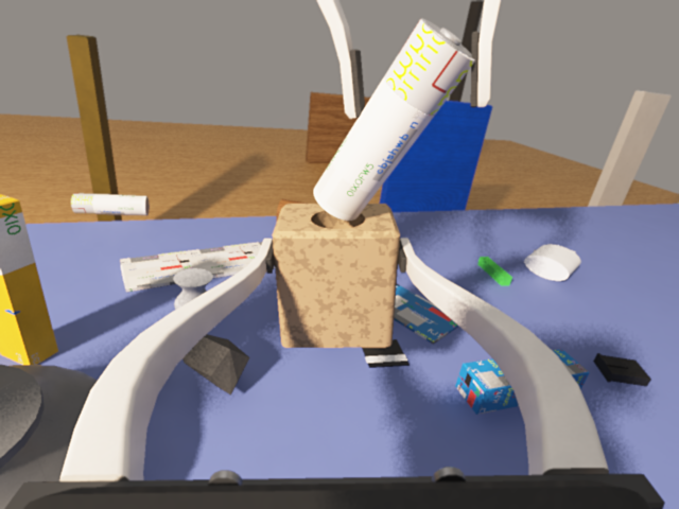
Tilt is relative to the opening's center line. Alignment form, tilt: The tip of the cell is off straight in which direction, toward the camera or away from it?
The tip is off straight by 15.9° away from the camera.
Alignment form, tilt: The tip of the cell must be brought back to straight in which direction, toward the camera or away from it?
The tip must be brought back 15.9° toward the camera.
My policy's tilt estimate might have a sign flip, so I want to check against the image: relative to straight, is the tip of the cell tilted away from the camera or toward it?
The tip is tilted away from the camera.
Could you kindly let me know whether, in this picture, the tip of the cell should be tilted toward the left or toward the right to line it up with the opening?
The tip should be tilted toward the right.
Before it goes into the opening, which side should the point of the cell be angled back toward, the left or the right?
It should be angled back toward the right.
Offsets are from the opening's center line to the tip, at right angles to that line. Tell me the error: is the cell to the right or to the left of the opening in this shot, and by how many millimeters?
To the left, 0.7 millimeters
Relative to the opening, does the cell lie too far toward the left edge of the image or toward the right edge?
It lies too far toward the left edge.
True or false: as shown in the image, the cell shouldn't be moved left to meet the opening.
True
